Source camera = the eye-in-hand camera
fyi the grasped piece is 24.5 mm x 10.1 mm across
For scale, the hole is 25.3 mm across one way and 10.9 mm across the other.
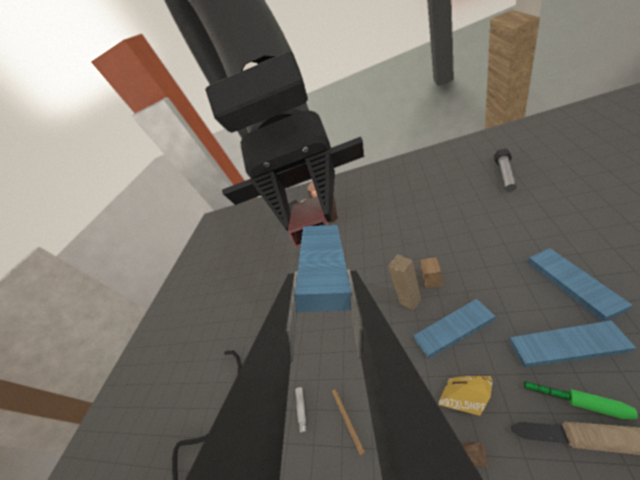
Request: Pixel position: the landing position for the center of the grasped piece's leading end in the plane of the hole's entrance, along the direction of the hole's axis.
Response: x=320, y=231
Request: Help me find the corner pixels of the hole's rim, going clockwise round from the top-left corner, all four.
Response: x=290, y=233, x=322, y=221, x=327, y=234, x=296, y=245
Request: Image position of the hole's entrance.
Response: x=309, y=233
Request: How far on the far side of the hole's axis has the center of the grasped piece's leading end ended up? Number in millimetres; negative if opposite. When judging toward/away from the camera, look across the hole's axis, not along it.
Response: -1.2
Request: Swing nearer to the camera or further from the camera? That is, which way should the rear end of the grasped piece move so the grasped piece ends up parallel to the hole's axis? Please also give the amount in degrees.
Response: 0°
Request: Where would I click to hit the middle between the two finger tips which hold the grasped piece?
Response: x=322, y=282
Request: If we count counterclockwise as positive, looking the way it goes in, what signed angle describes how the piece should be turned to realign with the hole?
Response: 18°
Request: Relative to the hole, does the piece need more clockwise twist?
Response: No.
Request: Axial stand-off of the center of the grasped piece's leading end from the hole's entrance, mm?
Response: 1.1 mm
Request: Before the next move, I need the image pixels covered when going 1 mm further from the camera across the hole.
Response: 1.3
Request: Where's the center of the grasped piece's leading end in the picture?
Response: x=320, y=232
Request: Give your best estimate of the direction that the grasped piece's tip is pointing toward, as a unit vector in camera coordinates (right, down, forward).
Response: [-0.01, -0.41, 0.91]
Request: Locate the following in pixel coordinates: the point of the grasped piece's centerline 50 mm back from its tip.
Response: x=322, y=266
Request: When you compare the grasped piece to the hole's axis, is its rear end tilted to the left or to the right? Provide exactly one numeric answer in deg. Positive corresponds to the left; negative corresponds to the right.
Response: 2
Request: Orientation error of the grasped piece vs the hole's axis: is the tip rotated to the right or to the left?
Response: Right
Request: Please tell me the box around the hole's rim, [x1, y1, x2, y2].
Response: [290, 221, 327, 245]
